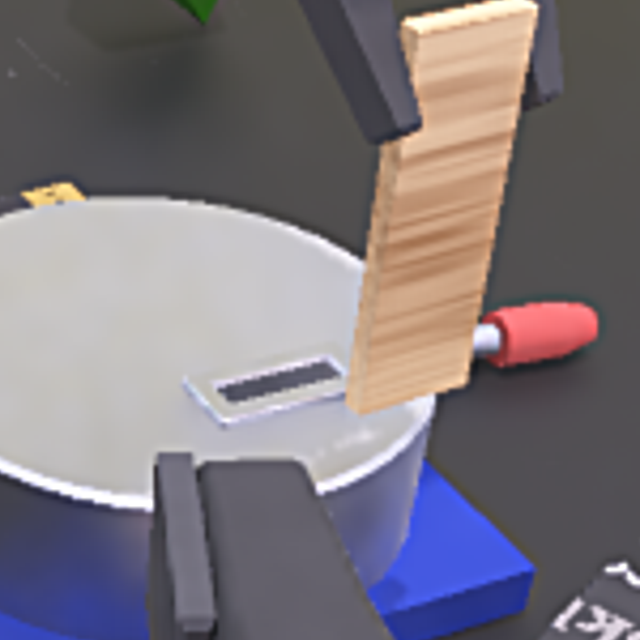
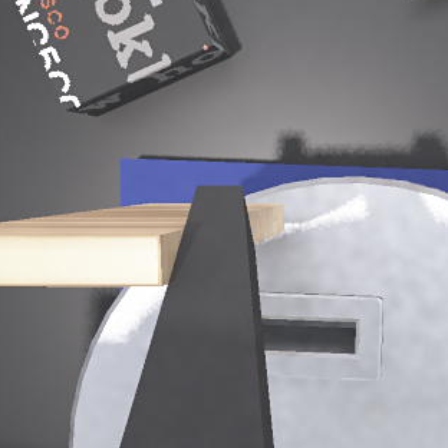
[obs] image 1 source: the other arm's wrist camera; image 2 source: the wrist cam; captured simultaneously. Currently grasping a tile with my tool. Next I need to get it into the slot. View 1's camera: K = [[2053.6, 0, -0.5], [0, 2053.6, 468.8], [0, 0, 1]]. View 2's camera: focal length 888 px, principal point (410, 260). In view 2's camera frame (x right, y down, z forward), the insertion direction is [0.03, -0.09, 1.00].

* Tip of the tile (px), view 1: (405, 394)
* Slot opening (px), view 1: (280, 378)
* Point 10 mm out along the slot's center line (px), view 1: (288, 324)
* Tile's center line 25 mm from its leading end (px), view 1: (430, 250)
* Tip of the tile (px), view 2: (216, 217)
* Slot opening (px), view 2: (288, 336)
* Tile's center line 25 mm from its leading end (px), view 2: (166, 228)
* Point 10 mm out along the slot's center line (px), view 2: (276, 348)
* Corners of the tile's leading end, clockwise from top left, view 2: (148, 203), (283, 203), (284, 230), (148, 230)
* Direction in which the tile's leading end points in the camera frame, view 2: [0.01, -0.10, 0.99]
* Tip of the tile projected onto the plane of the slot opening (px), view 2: (226, 215)
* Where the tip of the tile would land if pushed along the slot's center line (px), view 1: (398, 428)
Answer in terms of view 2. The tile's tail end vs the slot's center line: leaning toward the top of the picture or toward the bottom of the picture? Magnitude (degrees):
Down, 1°
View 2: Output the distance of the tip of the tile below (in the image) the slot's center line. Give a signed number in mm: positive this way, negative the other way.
-18
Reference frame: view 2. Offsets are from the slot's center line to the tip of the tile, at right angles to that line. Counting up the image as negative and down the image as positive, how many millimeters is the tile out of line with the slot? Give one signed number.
-18 mm
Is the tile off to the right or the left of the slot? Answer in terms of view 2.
It's off to the left.
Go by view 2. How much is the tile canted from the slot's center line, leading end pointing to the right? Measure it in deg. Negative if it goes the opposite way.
-1
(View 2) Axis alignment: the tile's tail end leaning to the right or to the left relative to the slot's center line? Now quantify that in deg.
Right, 1°
